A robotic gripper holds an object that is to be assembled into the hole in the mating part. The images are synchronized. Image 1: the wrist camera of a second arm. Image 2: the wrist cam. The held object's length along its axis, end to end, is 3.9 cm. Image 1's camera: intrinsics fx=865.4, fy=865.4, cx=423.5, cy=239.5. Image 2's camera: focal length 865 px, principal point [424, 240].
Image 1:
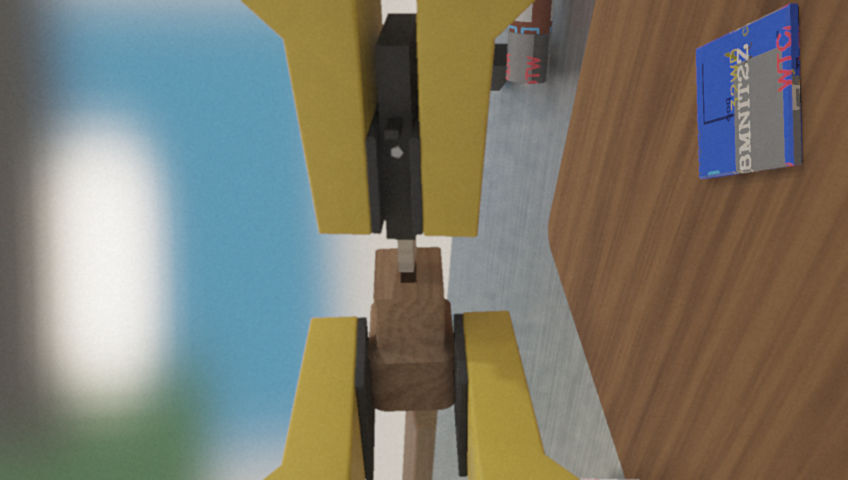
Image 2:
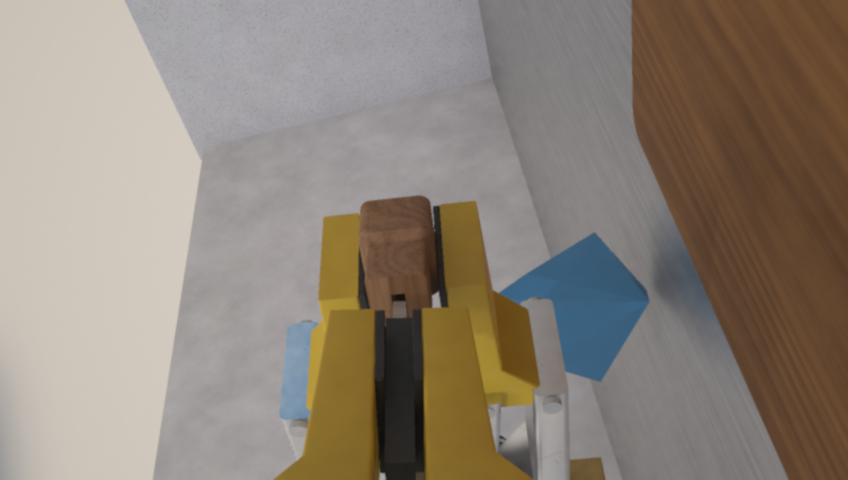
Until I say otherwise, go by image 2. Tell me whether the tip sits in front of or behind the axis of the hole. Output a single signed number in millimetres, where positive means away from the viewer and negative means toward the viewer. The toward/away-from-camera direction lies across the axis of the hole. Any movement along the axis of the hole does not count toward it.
0

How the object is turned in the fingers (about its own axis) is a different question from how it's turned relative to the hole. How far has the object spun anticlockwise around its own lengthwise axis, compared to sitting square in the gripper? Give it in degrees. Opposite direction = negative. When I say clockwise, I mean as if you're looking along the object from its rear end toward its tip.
0.0

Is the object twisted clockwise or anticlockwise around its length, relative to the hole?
Clockwise

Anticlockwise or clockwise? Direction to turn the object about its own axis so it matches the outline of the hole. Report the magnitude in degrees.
6.2° anticlockwise
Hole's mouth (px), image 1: [408, 272]
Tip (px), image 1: [408, 262]
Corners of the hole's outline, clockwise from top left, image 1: [400, 261], [416, 261], [416, 282], [400, 283]
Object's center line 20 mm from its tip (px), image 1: [403, 150]
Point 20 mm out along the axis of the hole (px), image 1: [403, 162]
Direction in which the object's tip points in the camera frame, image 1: [0.03, 0.85, 0.53]
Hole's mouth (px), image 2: [400, 306]
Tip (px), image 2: [399, 312]
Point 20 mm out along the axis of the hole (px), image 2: [400, 388]
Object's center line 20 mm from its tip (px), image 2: [400, 396]
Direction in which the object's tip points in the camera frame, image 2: [-0.03, -0.63, 0.78]
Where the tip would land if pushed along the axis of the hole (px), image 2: [399, 305]
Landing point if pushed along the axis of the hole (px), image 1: [408, 271]
